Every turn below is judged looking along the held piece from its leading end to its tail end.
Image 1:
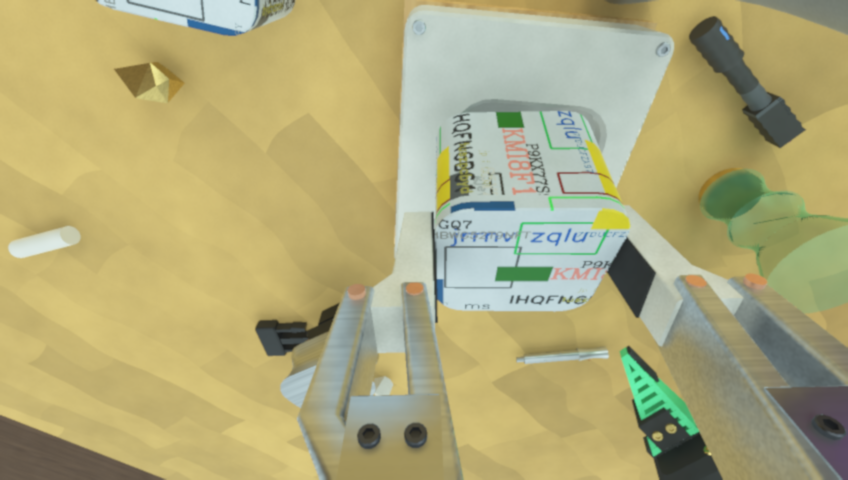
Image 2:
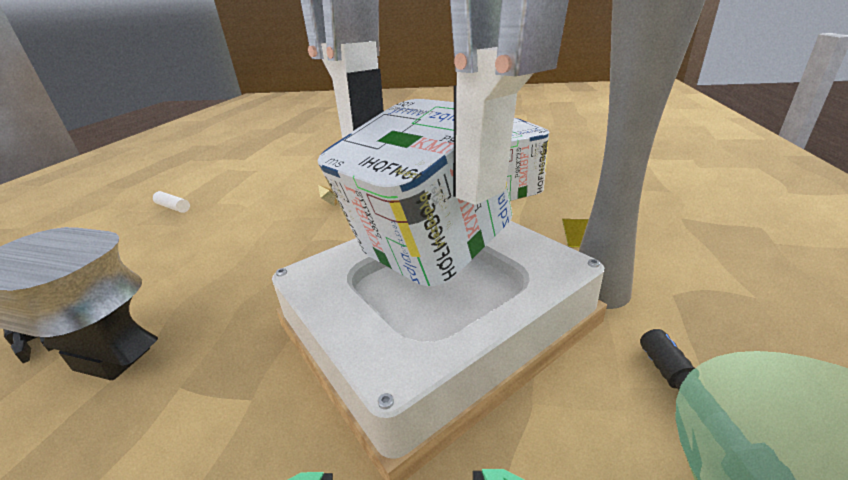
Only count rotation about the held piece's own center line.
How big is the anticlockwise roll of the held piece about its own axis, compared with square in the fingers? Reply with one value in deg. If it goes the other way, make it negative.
0
